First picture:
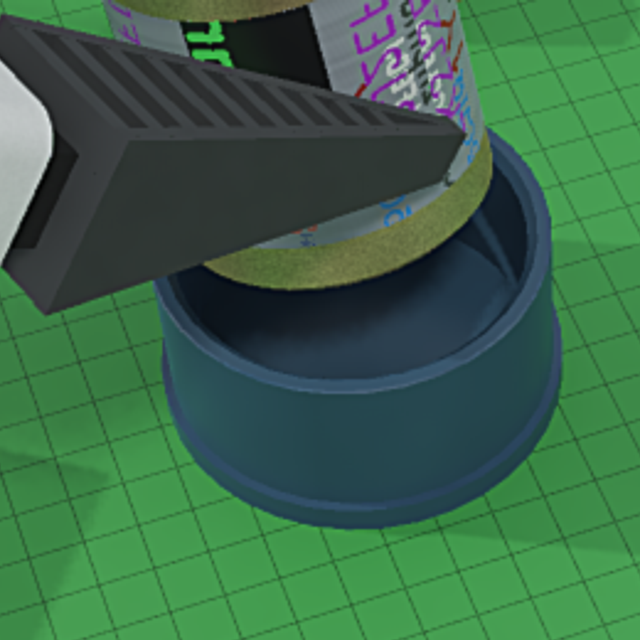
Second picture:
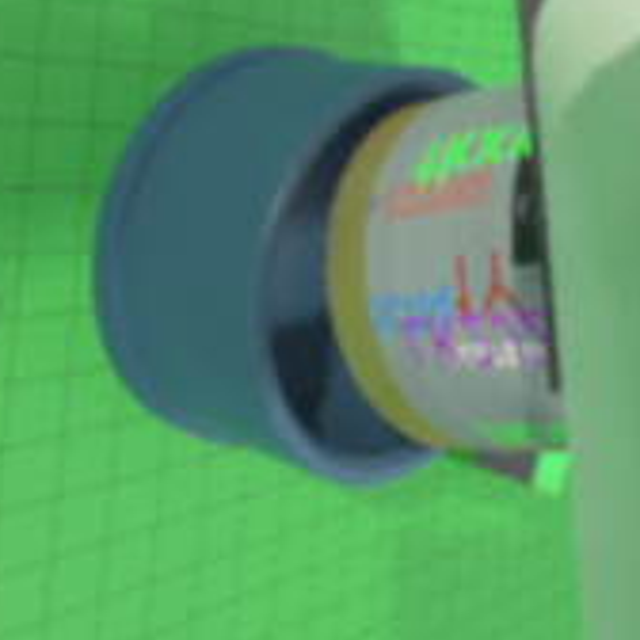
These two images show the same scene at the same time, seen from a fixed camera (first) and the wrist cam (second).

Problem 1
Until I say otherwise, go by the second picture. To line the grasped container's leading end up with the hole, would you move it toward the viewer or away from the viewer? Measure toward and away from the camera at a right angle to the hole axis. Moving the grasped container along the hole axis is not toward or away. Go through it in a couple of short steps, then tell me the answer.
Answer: The second picture: leading end at (451, 270), hole at (415, 274)
The first picture: leading end at (338, 196), hole at (350, 234)
Let g be the gap along the axis, d the offset away from the second picture's camera, and s the offset downward in the second picture
s ≈ -2.2 mm
In the second picture it looks 6.4 mm out along the axis: 0.78 g + 0.63 d = 6.4
In the first picture it looks -1.7 mm across the axis (right is positive): 1.0 d + 0.02 s = -1.7
Solving: g = 9.5 mm, d = -1.7 mm
Answer: away

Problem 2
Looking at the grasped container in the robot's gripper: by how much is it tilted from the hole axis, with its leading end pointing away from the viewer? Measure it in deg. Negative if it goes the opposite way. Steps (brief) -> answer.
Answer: Leading end at (451, 270)
10 mm back along its center line: (489, 266)
If it were straight, that would be at (492, 279)
The difference has a component of 4.2 px toward the viewer
At about 3.09 px/mm, that's 4.2 / 3.09 = 1.4 mm
Its tail end leans asin(1.4 / 10) = 8° that way, so its leading end points away from the viewer
Answer: 8
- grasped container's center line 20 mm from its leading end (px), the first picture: (314, 114)
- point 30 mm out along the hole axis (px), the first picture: (339, 132)
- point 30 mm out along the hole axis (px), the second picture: (541, 303)
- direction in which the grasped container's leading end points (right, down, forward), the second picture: [-0.74, 0.17, 0.64]
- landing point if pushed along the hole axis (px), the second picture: (413, 262)
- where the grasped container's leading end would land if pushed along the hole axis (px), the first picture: (341, 227)

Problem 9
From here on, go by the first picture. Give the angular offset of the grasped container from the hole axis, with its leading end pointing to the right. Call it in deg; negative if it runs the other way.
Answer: 8

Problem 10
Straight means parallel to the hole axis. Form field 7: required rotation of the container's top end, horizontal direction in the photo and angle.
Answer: Right, 8°
